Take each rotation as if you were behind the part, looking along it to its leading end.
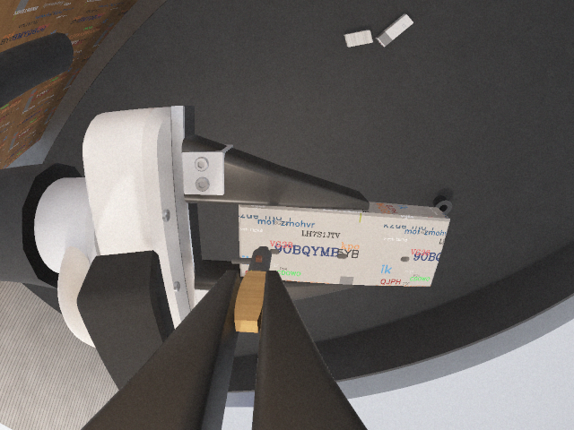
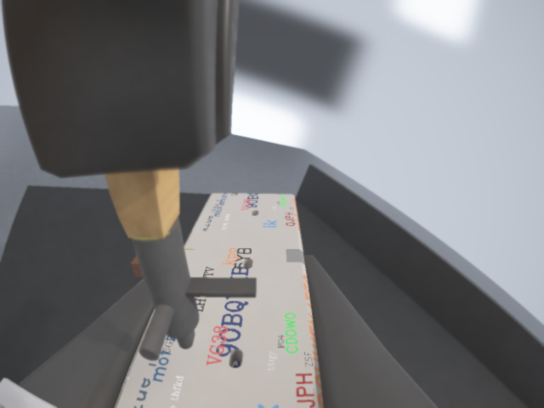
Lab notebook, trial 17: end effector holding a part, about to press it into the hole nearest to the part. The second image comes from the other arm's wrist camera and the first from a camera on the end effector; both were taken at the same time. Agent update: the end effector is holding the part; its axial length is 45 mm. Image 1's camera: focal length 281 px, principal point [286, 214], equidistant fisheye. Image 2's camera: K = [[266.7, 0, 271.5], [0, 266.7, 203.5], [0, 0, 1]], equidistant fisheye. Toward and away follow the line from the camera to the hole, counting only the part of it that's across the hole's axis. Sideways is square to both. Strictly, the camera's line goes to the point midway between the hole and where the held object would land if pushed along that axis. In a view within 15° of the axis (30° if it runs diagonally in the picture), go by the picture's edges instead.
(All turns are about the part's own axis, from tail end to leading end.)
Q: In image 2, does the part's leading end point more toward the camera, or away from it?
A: Away
